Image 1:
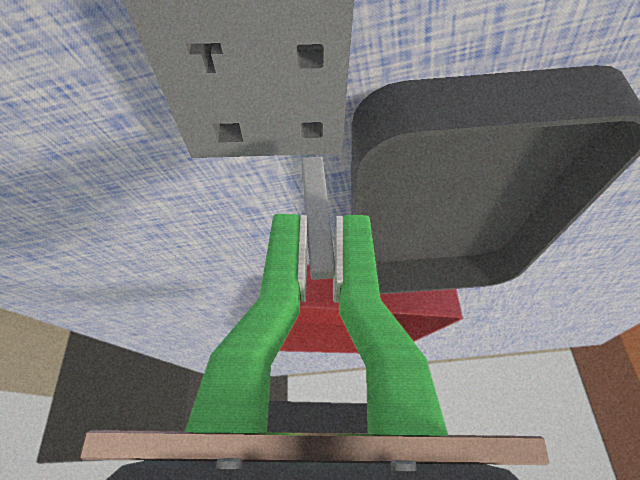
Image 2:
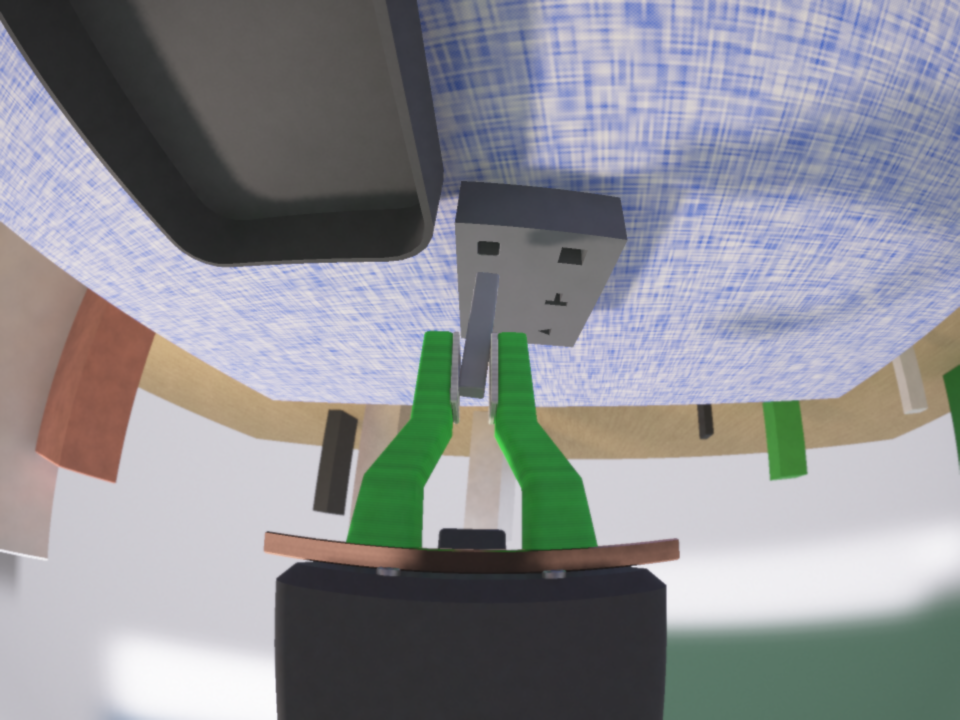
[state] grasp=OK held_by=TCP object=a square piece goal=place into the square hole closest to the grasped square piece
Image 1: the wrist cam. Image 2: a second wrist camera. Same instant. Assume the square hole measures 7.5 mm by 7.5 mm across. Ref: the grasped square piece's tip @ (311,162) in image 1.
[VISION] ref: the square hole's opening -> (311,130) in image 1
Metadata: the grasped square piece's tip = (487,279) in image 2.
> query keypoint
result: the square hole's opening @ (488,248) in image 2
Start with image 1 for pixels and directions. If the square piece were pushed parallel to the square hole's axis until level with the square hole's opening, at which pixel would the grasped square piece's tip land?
(310,132)

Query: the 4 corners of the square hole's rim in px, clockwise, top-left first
(300,123), (322,122), (322,138), (301,138)

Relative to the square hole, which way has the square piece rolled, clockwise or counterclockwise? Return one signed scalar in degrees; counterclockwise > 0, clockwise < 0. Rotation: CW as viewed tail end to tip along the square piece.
0

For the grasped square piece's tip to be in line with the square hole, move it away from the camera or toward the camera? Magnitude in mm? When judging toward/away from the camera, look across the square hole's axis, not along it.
toward, 1.0 mm

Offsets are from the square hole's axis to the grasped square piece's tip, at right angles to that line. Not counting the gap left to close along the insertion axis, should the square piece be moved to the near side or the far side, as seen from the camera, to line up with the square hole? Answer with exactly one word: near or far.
near

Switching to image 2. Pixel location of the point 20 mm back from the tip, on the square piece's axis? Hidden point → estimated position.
(479,332)

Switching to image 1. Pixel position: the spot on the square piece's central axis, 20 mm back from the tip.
(317,216)

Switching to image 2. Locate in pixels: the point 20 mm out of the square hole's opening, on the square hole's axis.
(484,298)

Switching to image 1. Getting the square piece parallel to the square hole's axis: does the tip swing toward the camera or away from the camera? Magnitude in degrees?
away, 5°

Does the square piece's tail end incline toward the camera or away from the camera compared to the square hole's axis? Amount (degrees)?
away, 5°

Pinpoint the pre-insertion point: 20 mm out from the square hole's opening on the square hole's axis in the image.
(314,176)

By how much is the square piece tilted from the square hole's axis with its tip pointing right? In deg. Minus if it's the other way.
-3

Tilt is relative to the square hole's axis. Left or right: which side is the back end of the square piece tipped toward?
Right

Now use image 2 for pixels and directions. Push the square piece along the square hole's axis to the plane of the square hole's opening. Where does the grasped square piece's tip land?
(490,247)
